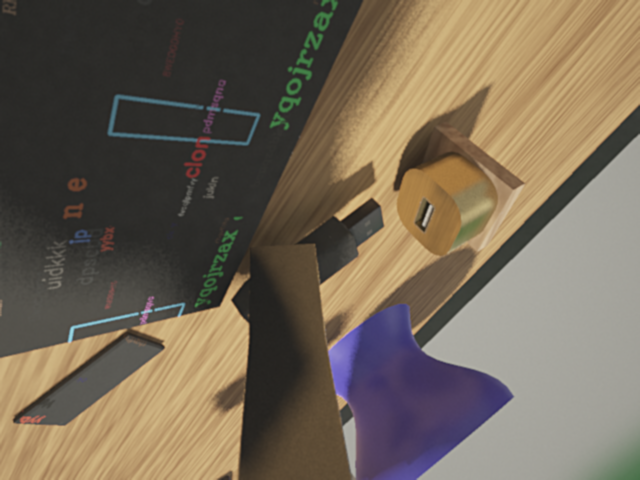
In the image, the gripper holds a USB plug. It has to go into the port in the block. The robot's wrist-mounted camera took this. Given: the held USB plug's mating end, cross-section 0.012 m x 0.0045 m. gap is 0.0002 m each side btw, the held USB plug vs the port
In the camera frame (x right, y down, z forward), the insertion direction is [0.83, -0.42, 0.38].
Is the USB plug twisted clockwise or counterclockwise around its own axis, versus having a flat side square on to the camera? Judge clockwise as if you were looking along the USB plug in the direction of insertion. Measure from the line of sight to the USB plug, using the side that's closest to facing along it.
Counterclockwise
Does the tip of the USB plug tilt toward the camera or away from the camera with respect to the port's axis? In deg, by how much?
Toward, 14°
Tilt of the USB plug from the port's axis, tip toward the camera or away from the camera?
Toward
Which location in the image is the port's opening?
(424, 215)
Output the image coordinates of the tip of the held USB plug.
(378, 212)
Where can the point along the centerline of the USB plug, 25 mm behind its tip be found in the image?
(312, 261)
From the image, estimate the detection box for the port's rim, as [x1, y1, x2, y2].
[414, 197, 434, 233]
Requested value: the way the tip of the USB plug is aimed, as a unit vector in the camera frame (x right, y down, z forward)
[0.79, -0.59, 0.14]
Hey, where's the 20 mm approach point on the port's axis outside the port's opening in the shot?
(374, 242)
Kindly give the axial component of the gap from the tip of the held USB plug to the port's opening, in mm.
14.5 mm
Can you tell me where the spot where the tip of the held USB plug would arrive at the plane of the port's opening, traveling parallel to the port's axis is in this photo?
(414, 194)
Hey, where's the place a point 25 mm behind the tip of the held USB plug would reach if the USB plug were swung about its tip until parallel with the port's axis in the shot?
(309, 247)
